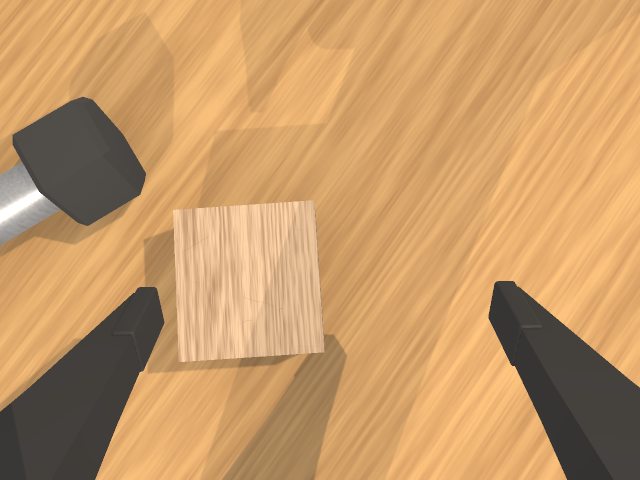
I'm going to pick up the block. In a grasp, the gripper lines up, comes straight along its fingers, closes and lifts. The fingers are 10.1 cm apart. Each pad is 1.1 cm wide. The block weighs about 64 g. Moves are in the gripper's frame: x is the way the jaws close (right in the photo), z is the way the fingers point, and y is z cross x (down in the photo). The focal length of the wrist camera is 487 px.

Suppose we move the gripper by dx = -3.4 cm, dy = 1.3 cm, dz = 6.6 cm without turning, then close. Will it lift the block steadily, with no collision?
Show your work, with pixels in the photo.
Open fingertips: [132, 240] and [361, 236]
Their height above the table: 1.1 cm
Way in: clear.
The fingers overlap it by 2.9 cm from their tips.
Width at the pads: 5.7 cm
Once gripped, the pads press on it head-on.
Weight: about 64 g
Center of mass: [253, 280]
The pads can hold that.
Answer: Yes
